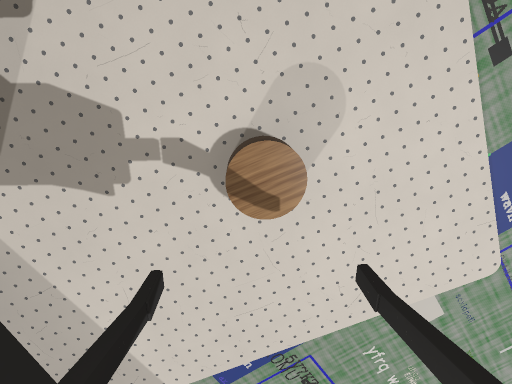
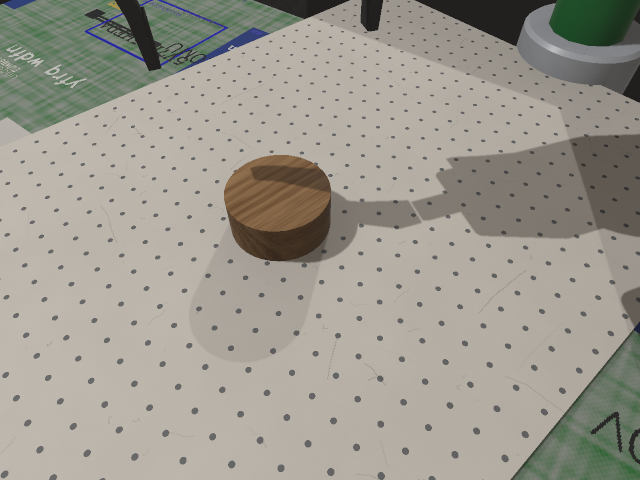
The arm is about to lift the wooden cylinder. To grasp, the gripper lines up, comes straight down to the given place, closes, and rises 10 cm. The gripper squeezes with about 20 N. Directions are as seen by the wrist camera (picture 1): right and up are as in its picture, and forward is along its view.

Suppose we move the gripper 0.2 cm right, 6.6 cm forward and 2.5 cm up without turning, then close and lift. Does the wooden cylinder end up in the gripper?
No.

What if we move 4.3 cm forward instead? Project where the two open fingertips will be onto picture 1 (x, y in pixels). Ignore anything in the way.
(186, 257) and (332, 253)

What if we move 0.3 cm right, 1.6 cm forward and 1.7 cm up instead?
(178, 237) and (350, 233)
